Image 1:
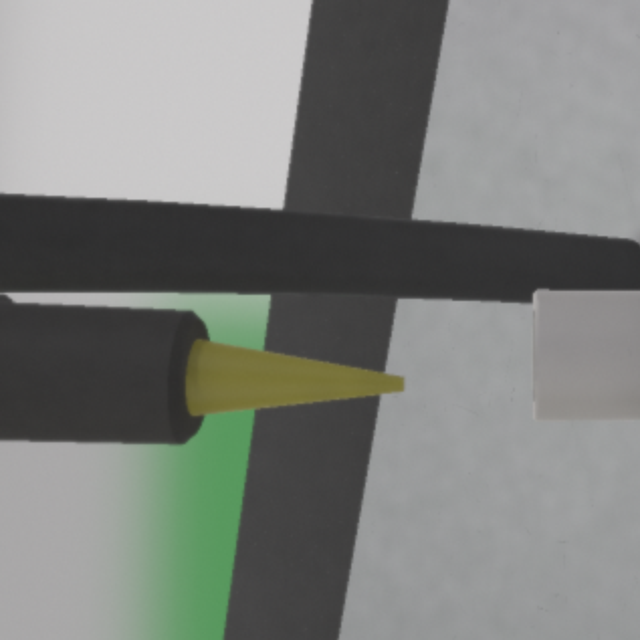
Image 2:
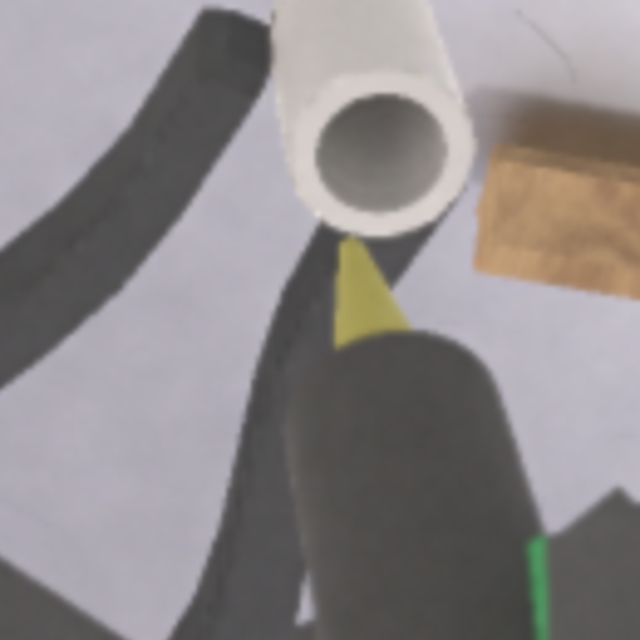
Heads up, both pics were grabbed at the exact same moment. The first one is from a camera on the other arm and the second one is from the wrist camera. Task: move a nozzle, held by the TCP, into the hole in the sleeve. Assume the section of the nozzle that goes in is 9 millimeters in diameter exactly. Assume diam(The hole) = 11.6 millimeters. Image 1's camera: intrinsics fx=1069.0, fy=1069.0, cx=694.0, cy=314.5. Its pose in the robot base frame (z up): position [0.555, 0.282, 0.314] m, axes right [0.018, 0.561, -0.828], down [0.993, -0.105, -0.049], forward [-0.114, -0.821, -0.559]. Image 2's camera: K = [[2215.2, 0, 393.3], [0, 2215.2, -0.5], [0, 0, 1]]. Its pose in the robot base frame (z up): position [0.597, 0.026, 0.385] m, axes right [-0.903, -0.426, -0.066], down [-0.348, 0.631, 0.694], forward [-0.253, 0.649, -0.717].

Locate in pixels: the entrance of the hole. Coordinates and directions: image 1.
(533, 355)
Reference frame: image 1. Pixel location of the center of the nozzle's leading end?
(404, 384)
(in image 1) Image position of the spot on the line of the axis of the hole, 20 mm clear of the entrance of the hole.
(368, 356)
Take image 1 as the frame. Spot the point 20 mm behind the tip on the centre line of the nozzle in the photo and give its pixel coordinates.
(227, 378)
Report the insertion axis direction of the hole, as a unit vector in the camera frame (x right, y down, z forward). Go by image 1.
[0.99, 0.00, 0.17]
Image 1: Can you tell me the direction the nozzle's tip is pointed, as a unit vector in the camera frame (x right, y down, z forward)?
[0.98, 0.05, 0.19]
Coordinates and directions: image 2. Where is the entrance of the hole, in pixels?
(381, 153)
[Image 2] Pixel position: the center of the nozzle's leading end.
(351, 247)
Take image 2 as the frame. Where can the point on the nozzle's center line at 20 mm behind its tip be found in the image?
(385, 387)
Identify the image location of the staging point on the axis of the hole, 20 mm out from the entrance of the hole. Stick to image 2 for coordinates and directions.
(409, 264)
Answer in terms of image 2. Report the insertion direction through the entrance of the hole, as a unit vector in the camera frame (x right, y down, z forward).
[-0.12, -0.37, 0.92]
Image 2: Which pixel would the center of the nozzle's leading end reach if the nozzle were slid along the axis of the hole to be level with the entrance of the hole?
(333, 163)
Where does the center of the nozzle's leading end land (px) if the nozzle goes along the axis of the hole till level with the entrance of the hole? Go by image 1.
(533, 383)
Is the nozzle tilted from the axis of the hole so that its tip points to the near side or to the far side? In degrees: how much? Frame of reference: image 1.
1.5° to the far side
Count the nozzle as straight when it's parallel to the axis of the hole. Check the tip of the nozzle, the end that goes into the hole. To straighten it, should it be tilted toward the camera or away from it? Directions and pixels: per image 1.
Toward the camera
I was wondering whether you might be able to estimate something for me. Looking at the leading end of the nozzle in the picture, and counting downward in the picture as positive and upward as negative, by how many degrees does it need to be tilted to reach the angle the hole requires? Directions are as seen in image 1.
-2.5°
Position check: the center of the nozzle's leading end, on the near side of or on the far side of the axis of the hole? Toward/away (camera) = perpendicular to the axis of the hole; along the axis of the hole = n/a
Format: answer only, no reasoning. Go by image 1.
Near side
